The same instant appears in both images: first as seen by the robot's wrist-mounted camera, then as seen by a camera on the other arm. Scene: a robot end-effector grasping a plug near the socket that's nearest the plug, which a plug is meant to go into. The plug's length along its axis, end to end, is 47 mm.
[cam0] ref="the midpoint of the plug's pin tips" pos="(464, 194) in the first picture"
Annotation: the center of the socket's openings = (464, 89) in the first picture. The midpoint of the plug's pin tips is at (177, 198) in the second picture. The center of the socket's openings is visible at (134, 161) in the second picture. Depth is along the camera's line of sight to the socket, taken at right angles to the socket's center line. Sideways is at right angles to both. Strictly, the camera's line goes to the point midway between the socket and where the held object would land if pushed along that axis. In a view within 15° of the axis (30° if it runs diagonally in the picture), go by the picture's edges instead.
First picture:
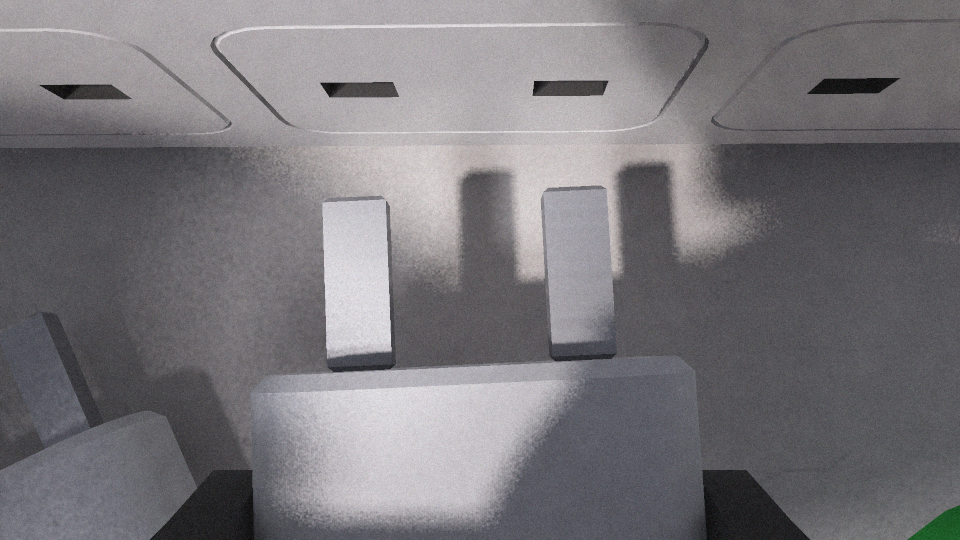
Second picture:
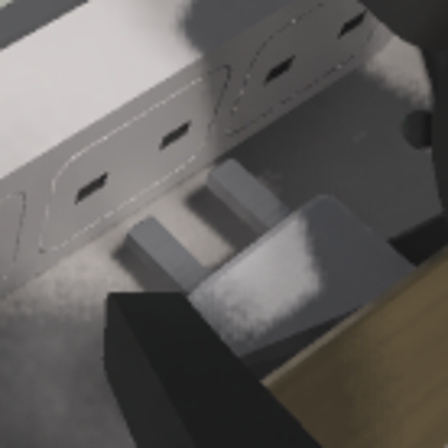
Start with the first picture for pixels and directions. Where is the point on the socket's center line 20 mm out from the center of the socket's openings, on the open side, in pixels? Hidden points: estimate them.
(464, 278)
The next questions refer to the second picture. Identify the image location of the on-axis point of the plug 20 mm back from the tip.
(257, 273)
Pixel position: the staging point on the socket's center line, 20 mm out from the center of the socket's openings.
(205, 235)
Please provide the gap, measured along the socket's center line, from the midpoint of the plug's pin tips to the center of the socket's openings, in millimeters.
11.5 mm
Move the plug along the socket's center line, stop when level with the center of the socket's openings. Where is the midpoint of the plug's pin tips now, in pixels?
(136, 155)
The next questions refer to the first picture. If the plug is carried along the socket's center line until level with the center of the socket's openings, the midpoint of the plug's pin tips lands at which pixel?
(465, 83)
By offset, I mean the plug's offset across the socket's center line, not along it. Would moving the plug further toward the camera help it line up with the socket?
No
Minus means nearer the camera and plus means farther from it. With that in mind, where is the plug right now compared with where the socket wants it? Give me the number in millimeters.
-1.9 mm
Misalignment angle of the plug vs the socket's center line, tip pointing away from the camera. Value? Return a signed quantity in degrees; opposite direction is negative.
0
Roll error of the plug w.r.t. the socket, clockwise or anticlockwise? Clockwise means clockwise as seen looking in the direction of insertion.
clockwise
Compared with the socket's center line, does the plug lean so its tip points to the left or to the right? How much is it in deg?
left, 3°
